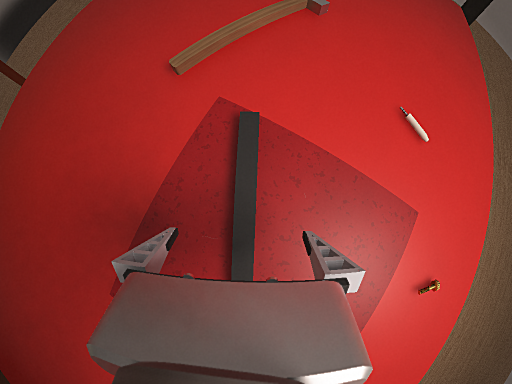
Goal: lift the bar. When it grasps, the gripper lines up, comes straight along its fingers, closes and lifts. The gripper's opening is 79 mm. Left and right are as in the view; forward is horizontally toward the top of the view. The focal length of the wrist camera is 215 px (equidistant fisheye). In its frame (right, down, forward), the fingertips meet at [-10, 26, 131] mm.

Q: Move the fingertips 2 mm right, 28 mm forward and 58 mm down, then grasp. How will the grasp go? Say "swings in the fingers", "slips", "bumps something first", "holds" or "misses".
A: holds

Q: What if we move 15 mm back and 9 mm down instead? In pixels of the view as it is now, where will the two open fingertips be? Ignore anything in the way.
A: [183, 252] and [299, 255]

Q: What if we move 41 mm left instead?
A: [126, 227] and [237, 234]
